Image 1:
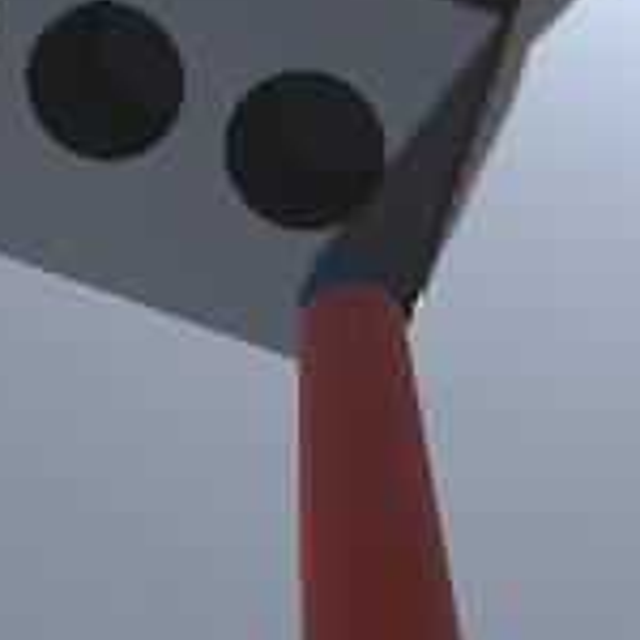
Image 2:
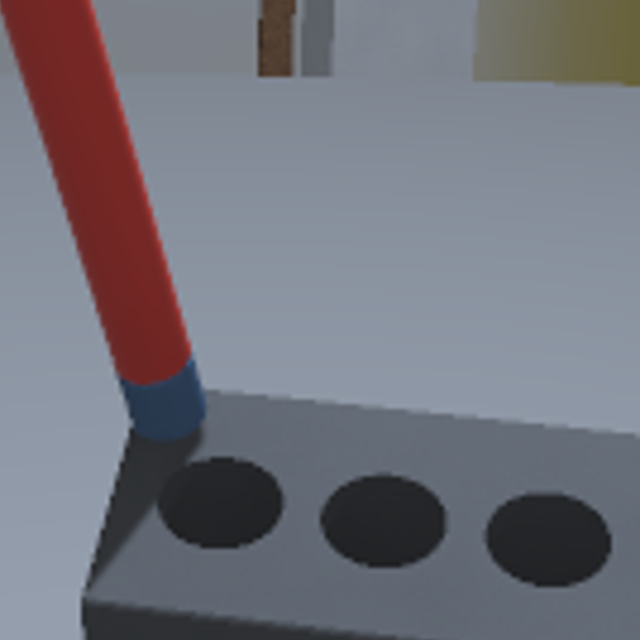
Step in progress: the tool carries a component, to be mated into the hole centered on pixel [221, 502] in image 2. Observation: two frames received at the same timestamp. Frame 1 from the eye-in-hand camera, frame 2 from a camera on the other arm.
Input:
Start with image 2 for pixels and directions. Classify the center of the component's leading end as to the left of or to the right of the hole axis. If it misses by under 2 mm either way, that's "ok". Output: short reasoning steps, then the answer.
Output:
Leading end at [170, 417], hole at [221, 502]
Gap along the axis ≈ 1.9 mm
Pushed straight in, it lands at [170, 425]
Its miss has a component of 46.9 px left
Scale that way ≈ 6.21 px/mm
Offset = 46.9 / 6.21 = 7.6 mm
=> left
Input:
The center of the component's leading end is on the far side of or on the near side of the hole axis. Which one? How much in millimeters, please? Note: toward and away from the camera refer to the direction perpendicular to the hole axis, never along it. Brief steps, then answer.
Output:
Image 2: leading end at [170, 417], hole at [221, 502]
Image 1: leading end at [348, 304], hole at [304, 151]
Let g be the gap along the axis, d the offset away from image 2's camera, and s the offset to the right in image 2
s ≈ -7.6 mm
In image 2 it looks 14.1 mm out along the axis: 0.69 g + 0.72 d + 0.01 s = 14.1
In image 1 it looks 16.3 mm across the axis (right is positive): 0.56 d - 0.83 s = 16.3
Solving: g = 1.9 mm, d = 17.8 mm
=> 17.8 mm to the far side
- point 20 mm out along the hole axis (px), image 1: [276, 184]
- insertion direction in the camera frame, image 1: [0.17, -0.19, 0.97]
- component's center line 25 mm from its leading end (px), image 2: [137, 304]
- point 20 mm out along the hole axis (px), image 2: [218, 410]
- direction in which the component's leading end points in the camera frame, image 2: [0.30, 0.68, 0.67]
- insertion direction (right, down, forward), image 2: [0.13, 0.71, 0.69]
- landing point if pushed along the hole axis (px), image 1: [351, 300]
